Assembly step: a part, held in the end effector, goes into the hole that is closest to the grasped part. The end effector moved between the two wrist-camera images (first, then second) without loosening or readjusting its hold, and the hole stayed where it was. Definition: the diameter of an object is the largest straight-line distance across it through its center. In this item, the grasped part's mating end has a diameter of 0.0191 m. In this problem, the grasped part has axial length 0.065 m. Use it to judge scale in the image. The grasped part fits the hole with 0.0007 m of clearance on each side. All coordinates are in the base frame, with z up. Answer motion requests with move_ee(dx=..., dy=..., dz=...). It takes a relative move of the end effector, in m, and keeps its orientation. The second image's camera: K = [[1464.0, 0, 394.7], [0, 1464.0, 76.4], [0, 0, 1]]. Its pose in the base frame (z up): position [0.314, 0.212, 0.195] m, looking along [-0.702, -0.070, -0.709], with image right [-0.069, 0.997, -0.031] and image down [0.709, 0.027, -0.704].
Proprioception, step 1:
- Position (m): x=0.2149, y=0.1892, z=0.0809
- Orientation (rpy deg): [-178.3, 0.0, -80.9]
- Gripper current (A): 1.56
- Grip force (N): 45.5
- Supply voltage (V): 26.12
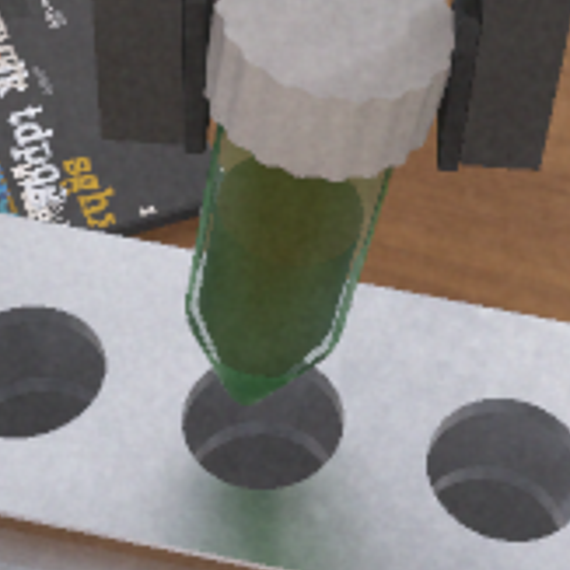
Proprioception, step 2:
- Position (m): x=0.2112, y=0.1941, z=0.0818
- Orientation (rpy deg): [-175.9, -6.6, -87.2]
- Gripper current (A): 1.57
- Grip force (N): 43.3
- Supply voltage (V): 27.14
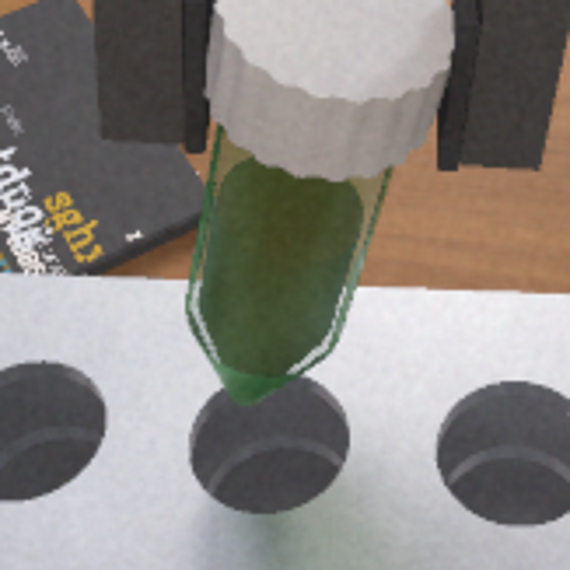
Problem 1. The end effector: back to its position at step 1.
move_ee(dx=0.0037, dy=-0.0049, dz=-0.0009)

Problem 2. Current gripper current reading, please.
1.57 A
